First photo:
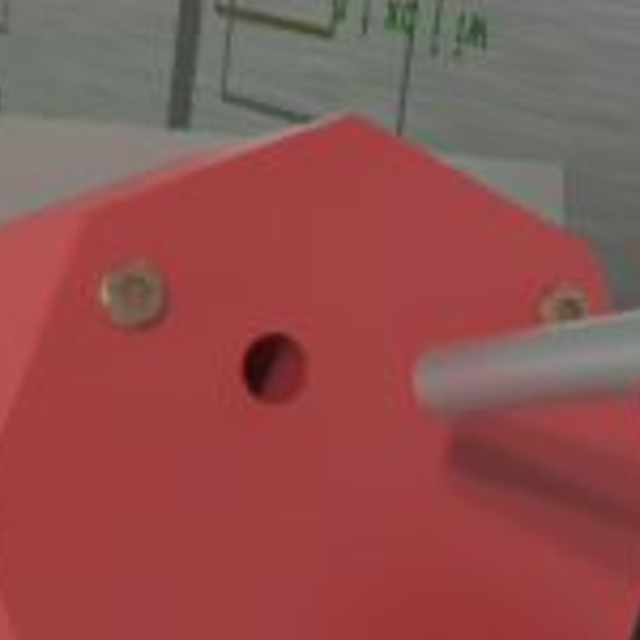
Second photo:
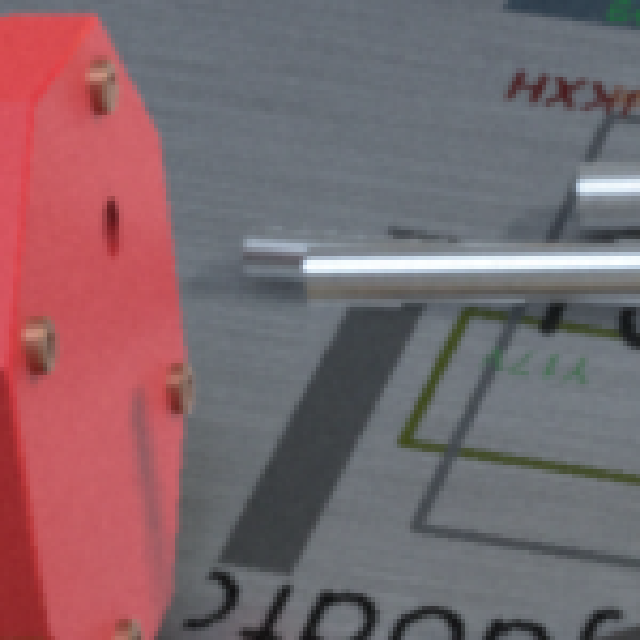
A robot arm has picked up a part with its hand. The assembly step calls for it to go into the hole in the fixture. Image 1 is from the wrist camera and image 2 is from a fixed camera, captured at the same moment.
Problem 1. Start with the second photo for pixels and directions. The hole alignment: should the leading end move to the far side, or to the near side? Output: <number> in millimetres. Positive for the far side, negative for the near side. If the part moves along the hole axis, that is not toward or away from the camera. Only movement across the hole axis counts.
-3.6

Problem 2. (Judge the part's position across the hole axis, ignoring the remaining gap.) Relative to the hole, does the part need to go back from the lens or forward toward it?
Forward toward the lens, 3.6 mm.

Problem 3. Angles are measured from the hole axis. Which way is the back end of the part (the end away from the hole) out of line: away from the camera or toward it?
Away from the camera

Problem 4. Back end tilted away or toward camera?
away
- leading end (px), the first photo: [444, 380]
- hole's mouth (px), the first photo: [275, 369]
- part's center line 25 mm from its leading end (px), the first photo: [622, 354]
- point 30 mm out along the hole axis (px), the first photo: [434, 361]
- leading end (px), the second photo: [308, 276]
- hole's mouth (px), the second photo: [112, 227]
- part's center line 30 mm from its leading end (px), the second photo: [586, 271]
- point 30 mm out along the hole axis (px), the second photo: [392, 222]
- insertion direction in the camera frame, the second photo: [-1.00, 0.02, -0.06]
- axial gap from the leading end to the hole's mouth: 20.1 mm
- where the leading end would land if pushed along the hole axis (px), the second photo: [122, 279]
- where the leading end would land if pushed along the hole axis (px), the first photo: [338, 383]
